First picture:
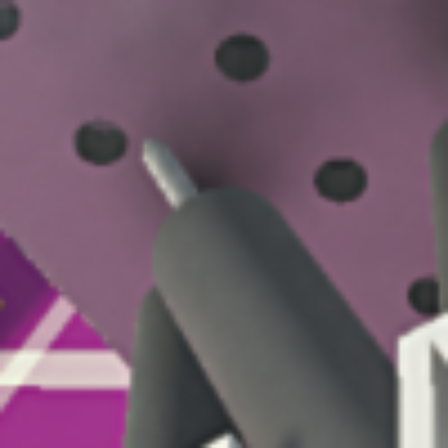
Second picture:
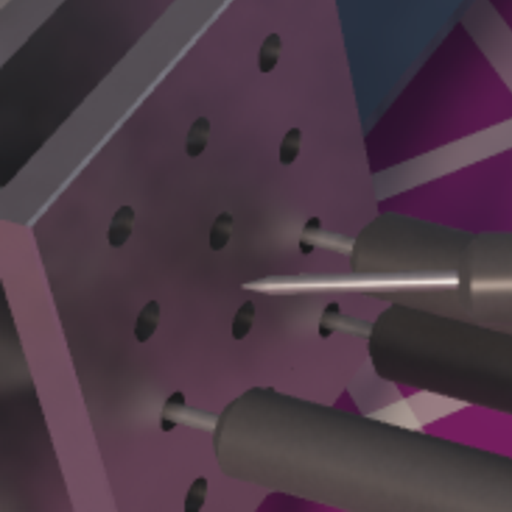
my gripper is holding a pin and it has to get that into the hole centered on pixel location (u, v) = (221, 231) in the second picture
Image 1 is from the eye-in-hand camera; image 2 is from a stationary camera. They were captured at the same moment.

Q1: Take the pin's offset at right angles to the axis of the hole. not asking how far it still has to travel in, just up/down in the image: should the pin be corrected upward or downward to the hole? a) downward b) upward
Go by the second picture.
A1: b
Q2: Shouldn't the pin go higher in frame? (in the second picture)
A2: Yes
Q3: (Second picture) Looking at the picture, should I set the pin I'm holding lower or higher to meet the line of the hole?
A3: higher
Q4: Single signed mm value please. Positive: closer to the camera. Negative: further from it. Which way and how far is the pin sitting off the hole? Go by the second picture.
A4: 6.5
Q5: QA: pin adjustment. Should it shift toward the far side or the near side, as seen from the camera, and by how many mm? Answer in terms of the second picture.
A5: Far side, 6.5 mm
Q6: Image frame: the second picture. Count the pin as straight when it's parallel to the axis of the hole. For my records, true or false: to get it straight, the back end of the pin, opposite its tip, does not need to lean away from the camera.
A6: True
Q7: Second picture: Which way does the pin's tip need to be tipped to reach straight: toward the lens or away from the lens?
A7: Away from the lens, by 11°.
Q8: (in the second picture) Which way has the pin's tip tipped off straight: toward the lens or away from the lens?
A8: Toward the lens, by 11°.
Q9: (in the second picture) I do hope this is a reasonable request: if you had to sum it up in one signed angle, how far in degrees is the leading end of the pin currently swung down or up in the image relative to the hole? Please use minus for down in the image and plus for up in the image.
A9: -16°
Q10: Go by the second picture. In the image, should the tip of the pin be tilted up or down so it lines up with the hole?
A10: up
